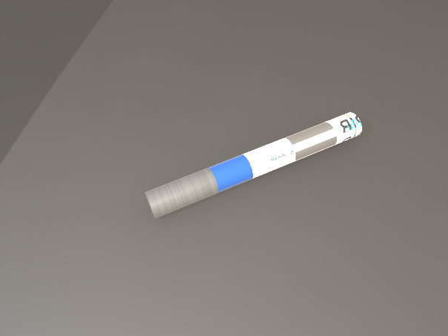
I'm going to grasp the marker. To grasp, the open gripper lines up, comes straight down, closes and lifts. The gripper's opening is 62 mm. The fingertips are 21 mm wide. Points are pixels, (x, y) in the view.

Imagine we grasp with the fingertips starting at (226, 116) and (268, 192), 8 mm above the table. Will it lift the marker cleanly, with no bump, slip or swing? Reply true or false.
true
